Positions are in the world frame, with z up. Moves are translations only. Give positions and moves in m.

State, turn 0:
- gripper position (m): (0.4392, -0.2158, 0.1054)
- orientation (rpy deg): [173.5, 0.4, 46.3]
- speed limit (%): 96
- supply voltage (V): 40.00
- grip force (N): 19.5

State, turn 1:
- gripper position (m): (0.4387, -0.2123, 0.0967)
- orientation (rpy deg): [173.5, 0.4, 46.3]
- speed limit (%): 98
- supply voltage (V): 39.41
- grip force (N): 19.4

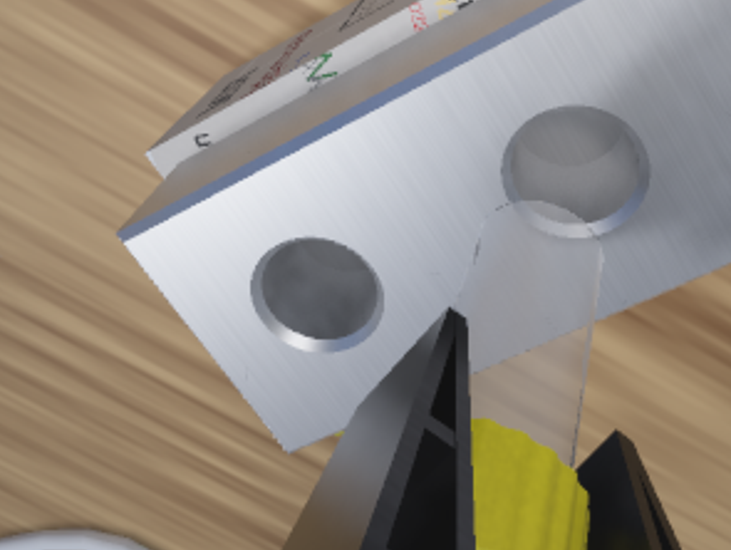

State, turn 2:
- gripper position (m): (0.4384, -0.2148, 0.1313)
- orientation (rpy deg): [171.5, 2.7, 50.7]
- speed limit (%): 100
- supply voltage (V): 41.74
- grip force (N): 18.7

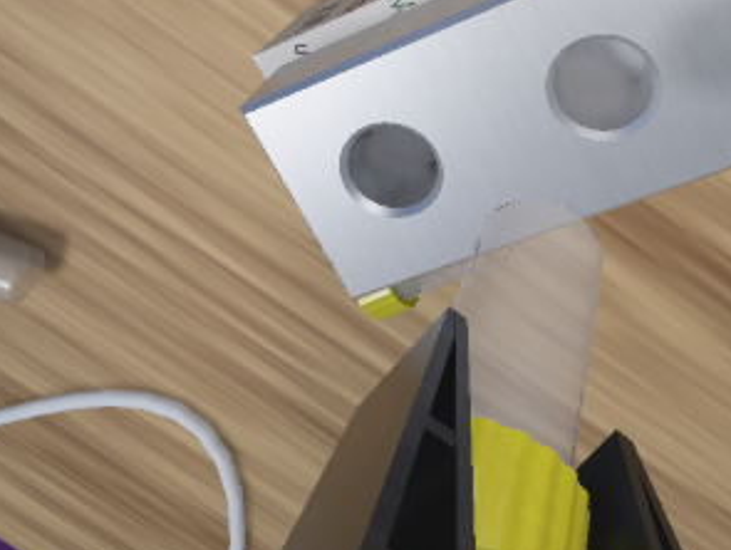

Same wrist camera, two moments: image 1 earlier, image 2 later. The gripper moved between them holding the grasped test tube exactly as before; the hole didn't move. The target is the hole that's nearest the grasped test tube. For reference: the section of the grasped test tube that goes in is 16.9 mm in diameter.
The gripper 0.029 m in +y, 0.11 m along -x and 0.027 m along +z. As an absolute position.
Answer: (0.3284, -0.1858, 0.1583)
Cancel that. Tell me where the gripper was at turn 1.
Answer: (0.4387, -0.2123, 0.0967)
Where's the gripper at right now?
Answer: (0.4384, -0.2148, 0.1313)
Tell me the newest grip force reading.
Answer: 18.7 N
